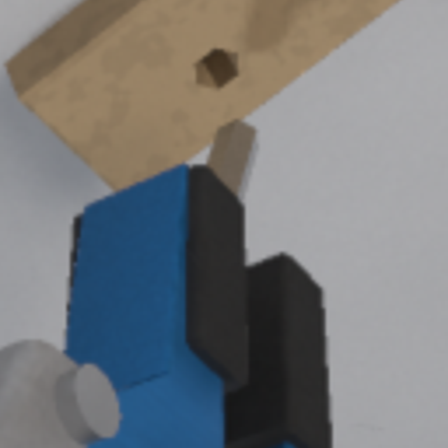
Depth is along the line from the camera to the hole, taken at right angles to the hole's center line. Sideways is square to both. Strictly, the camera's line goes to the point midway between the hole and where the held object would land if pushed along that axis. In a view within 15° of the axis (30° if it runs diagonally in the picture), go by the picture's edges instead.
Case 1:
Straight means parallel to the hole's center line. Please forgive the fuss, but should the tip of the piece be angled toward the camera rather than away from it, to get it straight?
Yes
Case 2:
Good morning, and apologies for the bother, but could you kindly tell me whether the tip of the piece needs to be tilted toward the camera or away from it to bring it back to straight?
Toward
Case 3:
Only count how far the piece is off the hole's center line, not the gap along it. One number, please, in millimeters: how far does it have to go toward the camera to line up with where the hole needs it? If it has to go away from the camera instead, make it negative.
+1.5 mm
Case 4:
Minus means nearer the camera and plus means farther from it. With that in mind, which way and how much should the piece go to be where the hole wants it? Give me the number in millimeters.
-1.5 mm
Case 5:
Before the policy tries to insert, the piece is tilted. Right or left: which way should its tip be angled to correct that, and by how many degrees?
Left, 22 degrees
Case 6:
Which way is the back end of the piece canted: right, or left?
It's canted left.
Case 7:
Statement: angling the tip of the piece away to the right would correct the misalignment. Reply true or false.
false
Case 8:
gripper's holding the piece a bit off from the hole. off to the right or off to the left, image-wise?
to the left
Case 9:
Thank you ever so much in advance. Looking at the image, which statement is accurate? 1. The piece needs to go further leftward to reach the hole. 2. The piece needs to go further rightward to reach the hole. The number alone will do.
2
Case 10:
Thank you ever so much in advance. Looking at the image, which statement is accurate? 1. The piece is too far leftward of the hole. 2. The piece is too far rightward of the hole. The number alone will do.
1
